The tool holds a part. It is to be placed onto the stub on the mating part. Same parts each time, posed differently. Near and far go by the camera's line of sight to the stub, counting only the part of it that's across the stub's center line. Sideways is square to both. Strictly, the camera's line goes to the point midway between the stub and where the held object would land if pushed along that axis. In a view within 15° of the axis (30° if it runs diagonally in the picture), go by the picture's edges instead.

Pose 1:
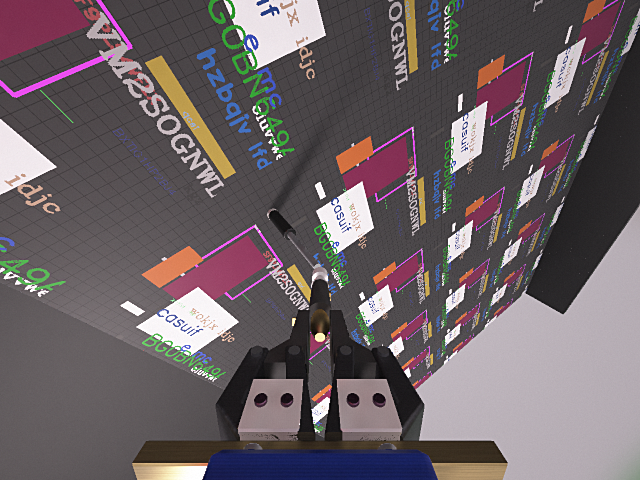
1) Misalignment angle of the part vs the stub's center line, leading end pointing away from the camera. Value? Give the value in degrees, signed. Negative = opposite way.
28

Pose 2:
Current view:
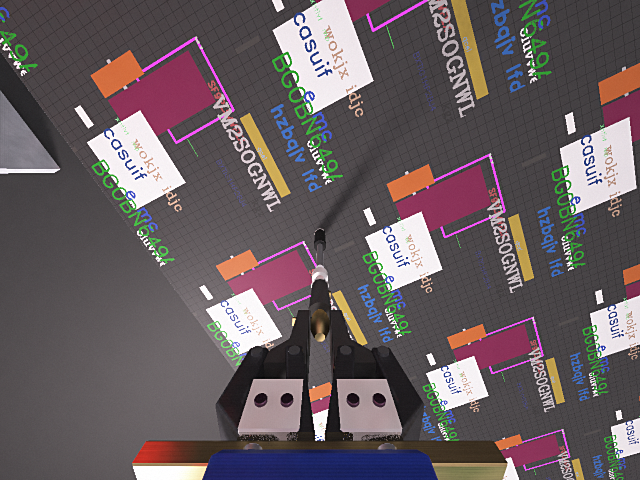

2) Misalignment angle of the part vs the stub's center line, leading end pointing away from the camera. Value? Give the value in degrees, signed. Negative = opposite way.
0

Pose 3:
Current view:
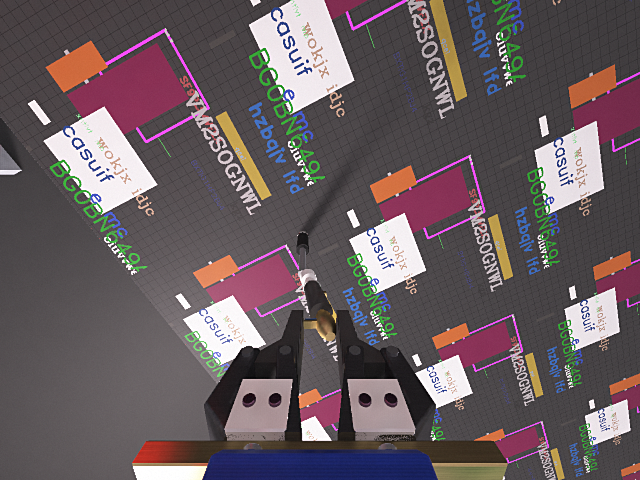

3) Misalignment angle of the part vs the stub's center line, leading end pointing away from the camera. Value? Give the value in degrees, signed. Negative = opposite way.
1
